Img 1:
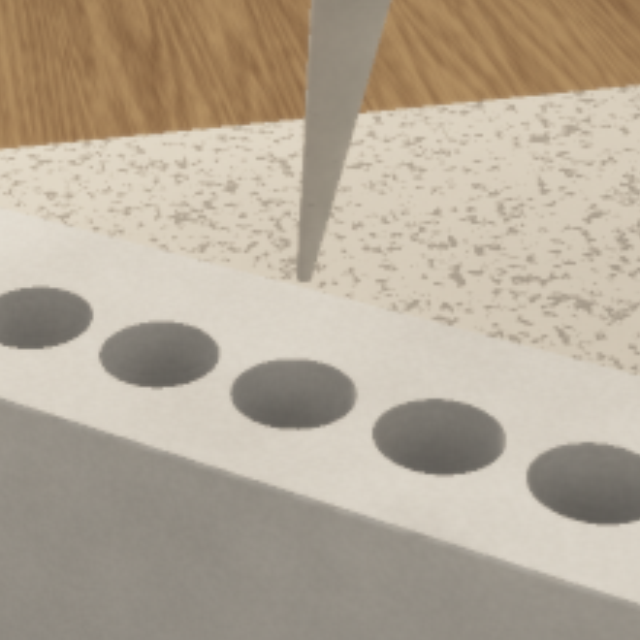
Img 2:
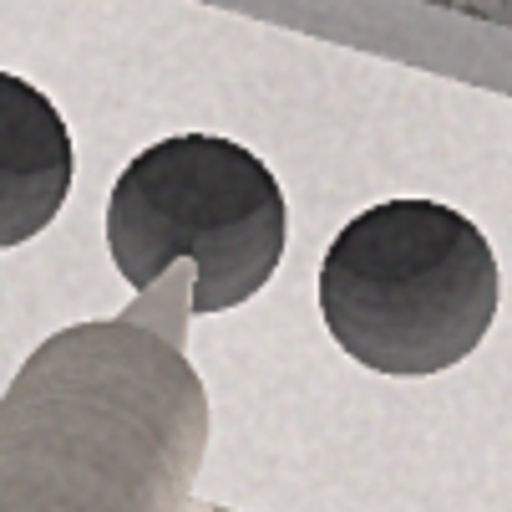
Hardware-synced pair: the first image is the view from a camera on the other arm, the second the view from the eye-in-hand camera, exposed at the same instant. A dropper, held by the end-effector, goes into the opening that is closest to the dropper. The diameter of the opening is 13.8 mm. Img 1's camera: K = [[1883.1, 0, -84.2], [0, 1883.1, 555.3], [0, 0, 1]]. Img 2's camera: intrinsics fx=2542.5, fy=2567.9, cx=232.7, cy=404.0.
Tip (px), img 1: (303, 278)
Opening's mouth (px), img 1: (293, 393)
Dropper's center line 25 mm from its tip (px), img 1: (341, 54)
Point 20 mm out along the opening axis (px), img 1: (301, 234)
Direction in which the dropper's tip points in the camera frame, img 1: [-0.02, 0.78, 0.62]
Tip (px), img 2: (184, 266)
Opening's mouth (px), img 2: (196, 224)
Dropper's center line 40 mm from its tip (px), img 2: (92, 453)
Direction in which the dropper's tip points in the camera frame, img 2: [0.11, -0.31, 0.95]
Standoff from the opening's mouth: 14.7 mm
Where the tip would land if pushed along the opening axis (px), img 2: (190, 225)
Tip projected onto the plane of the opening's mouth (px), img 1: (298, 393)
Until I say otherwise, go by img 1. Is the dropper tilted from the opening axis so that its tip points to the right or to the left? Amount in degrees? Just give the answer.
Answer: Left, 6°
